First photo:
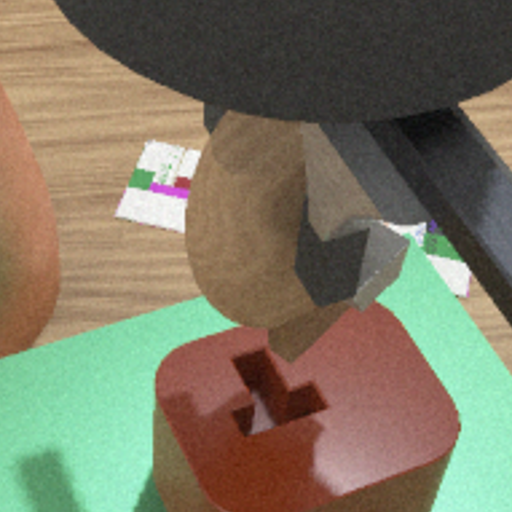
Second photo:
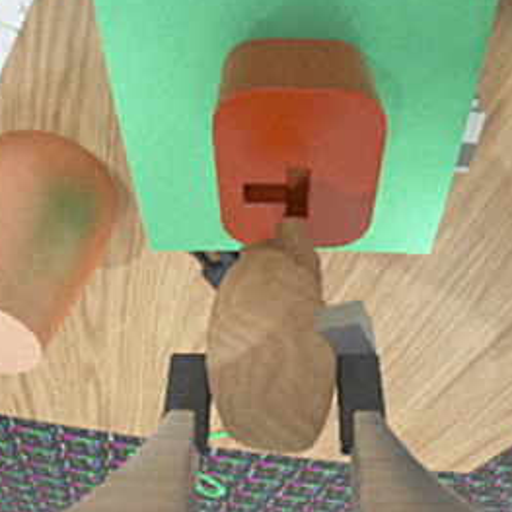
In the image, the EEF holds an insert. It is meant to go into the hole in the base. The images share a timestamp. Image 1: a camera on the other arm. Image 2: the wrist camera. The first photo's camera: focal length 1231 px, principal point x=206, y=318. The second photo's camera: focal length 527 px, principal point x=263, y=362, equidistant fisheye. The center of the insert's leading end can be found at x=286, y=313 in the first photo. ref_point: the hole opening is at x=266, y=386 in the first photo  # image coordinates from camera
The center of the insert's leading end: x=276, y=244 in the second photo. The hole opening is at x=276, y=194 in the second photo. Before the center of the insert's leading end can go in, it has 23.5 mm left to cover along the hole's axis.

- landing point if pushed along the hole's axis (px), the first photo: x=276, y=382
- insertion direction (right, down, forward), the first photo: [-0.04, 0.62, 0.78]
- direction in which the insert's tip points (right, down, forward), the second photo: [0.03, -0.90, 0.42]
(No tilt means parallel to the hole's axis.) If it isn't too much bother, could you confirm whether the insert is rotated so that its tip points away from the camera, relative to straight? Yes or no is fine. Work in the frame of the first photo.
Yes
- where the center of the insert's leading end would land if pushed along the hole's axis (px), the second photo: x=276, y=188
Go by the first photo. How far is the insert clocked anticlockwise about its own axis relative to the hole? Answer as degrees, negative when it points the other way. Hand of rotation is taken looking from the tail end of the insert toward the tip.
23.4
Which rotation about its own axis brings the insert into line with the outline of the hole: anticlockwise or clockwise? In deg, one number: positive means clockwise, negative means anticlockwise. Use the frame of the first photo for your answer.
23.4
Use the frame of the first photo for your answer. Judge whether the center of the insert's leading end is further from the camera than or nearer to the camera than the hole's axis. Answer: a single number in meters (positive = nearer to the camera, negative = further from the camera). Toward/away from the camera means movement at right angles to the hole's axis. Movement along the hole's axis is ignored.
-0.0012
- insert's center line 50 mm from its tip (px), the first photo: x=277, y=132
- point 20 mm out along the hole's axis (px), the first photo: x=274, y=328
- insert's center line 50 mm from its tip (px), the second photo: x=272, y=429
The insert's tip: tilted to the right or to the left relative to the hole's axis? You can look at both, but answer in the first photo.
right
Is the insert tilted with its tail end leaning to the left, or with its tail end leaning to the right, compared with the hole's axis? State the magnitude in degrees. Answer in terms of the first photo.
left, 6.7°
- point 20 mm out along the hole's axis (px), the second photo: x=276, y=241
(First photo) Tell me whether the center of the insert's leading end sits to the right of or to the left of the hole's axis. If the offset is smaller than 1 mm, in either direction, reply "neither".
right
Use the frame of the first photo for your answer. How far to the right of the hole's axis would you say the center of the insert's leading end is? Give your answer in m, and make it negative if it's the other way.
0.0020
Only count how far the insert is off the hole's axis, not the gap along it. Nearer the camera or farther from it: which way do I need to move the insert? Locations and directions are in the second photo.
Farther from it.
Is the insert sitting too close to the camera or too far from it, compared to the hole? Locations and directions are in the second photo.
Too close
